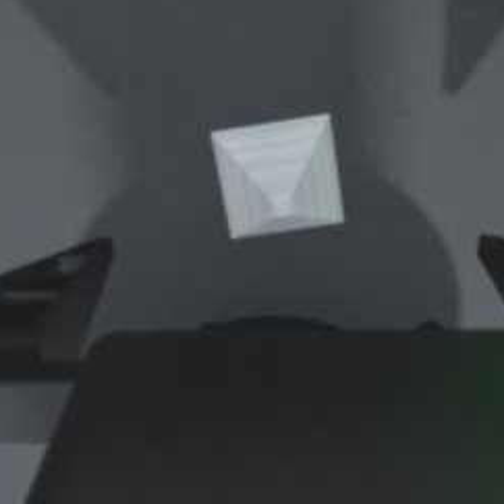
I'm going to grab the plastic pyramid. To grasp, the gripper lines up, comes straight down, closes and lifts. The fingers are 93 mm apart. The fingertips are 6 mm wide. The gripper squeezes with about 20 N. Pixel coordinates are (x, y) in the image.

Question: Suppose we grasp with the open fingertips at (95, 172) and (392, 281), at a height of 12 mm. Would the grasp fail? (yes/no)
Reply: yes
